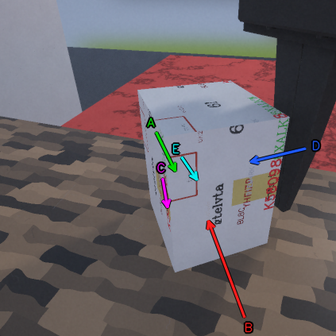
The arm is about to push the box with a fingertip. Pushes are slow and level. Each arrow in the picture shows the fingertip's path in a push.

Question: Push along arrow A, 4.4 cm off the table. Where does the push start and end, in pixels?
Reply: From (156, 132) to (175, 170)

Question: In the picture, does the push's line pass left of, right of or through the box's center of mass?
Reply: Left of it

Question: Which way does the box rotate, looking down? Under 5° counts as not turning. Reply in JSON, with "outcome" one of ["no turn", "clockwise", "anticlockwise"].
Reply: {"outcome": "anticlockwise"}
